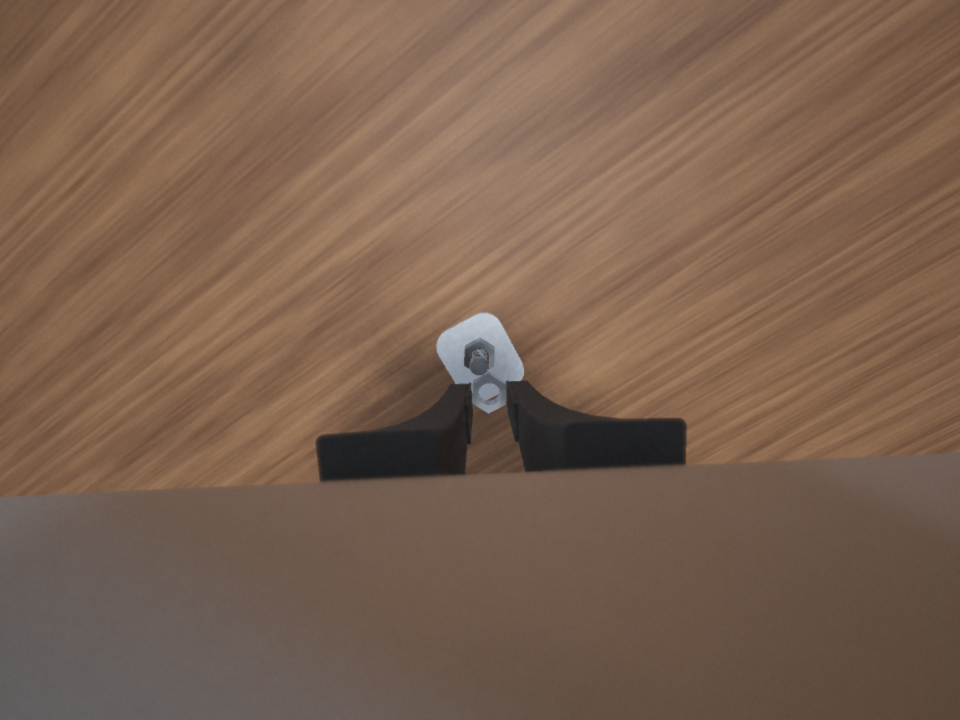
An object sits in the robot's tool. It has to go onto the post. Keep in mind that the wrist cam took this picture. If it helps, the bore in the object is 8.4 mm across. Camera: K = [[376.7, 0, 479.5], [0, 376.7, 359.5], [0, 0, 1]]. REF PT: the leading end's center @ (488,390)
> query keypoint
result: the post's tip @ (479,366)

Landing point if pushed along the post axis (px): (488,386)
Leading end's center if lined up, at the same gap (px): (479,369)

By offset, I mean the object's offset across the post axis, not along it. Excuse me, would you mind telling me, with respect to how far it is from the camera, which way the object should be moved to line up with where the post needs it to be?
Nearer the camera
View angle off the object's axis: 13°

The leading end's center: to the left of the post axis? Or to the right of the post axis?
Right

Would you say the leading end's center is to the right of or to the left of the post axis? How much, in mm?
Right, 4 mm
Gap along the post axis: 4 mm
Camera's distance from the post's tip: 14.9 cm
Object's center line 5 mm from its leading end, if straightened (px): (489,395)
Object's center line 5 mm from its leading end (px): (489,393)
